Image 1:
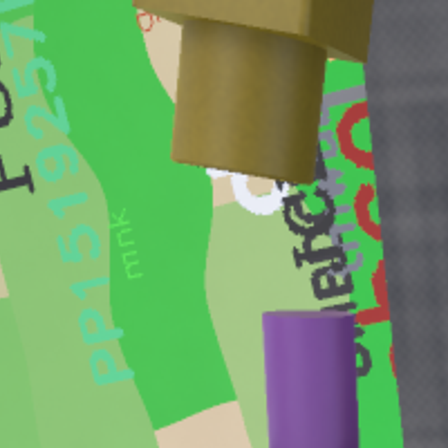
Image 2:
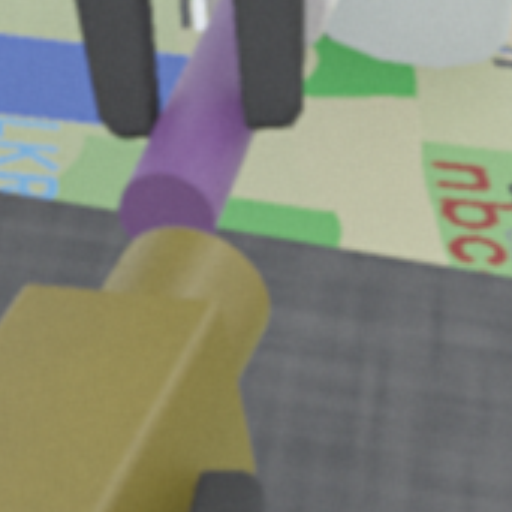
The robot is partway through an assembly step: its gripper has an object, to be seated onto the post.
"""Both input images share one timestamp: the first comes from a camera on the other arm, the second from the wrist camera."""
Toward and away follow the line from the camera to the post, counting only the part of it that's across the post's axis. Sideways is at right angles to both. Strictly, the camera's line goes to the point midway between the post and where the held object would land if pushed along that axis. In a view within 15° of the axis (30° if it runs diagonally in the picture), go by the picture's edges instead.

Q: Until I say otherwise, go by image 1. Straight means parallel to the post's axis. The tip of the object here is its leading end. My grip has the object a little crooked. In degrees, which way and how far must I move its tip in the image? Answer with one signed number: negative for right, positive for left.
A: -8°
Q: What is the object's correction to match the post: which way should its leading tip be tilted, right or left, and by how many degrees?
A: Right, 8 degrees
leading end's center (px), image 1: (242, 174)
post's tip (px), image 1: (308, 313)
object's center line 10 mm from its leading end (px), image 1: (253, 64)
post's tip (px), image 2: (166, 216)
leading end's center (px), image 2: (196, 290)
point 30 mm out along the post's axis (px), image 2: (76, 416)
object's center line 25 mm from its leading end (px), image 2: (81, 488)
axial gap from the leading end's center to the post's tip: 13 mm
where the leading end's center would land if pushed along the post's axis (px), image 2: (228, 212)
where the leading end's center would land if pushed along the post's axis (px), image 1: (250, 312)
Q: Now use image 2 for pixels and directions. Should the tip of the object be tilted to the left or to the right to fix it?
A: The tip should be tilted to the left.
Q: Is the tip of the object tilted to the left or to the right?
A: The tip is tilted to the right.
